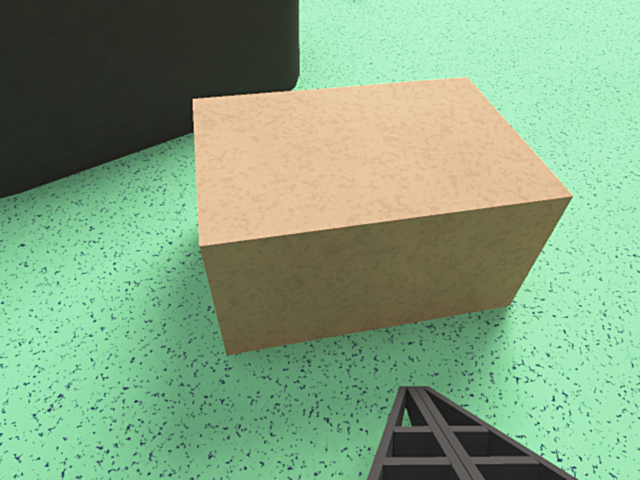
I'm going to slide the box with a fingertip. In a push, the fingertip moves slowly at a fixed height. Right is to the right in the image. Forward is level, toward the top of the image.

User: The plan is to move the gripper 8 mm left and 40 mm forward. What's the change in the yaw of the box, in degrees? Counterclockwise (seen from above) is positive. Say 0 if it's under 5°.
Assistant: 0

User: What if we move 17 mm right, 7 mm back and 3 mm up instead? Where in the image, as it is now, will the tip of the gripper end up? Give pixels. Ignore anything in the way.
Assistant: (490, 420)

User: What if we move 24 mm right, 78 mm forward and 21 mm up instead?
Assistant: (463, 143)

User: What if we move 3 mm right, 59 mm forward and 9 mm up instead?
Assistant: (401, 207)
